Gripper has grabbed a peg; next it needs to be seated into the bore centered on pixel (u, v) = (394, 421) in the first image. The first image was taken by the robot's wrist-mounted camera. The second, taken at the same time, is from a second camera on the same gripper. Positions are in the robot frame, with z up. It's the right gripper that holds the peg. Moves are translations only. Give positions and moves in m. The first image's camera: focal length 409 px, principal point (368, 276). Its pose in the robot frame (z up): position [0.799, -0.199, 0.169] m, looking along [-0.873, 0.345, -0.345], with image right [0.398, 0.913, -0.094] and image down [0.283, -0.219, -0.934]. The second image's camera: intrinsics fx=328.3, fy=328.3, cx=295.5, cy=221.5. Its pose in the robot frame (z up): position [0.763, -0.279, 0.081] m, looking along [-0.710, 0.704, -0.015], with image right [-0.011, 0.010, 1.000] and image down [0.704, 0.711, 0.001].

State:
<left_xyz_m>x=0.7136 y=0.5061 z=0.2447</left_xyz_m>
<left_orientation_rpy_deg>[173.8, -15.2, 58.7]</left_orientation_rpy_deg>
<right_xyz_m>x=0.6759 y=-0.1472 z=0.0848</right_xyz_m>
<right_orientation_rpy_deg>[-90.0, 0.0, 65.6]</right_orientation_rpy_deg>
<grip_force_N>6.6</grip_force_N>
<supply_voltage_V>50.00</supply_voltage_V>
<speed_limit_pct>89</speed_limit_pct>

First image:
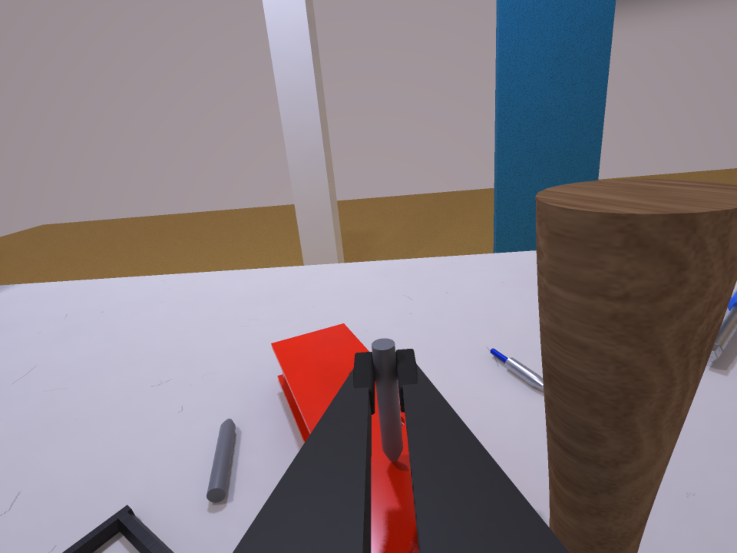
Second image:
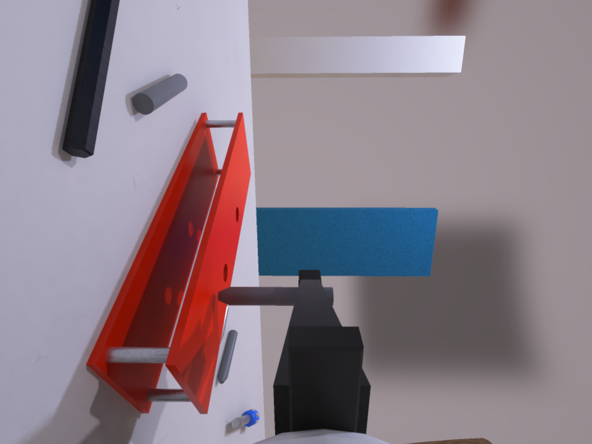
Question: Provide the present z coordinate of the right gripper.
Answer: 0.0848 m
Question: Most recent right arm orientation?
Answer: [-90.0, 0.0, 65.6]
